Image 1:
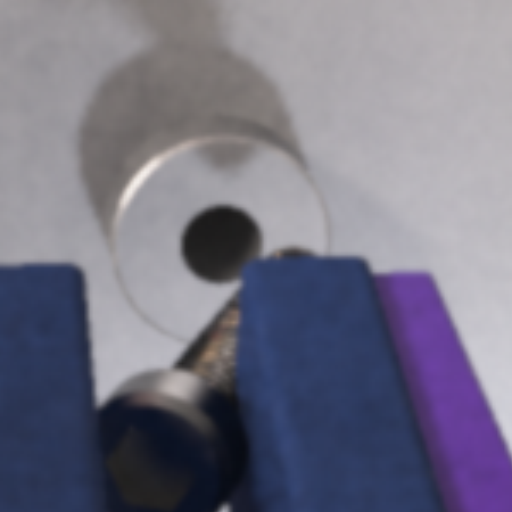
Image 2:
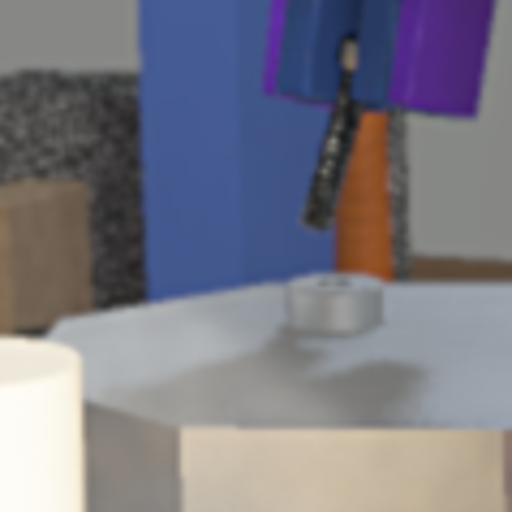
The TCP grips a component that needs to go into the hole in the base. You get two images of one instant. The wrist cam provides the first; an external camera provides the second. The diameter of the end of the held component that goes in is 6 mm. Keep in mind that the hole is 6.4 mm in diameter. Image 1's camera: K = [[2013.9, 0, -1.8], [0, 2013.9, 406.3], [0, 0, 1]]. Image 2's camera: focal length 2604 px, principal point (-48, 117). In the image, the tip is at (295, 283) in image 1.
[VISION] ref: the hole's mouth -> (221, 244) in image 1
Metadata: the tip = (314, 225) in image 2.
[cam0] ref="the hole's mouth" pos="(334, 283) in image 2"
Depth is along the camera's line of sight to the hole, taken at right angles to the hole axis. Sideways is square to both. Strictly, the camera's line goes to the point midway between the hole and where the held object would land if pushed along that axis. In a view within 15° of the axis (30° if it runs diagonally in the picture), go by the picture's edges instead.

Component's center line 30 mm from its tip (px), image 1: (178, 434)
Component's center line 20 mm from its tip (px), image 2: (344, 123)
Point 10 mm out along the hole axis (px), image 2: (332, 227)
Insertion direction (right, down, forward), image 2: [0.05, 0.99, 0.12]
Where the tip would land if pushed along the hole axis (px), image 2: (316, 280)
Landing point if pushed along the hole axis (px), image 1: (277, 245)
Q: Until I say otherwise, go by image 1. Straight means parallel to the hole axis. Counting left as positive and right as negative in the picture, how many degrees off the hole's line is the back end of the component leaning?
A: 20°
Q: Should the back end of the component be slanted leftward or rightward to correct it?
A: It should be slanted rightward.
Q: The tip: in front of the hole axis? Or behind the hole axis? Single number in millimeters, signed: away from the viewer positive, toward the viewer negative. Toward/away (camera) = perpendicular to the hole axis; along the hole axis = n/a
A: +1.8
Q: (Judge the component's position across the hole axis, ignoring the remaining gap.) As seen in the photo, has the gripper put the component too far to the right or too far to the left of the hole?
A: It has put it too far to the right.
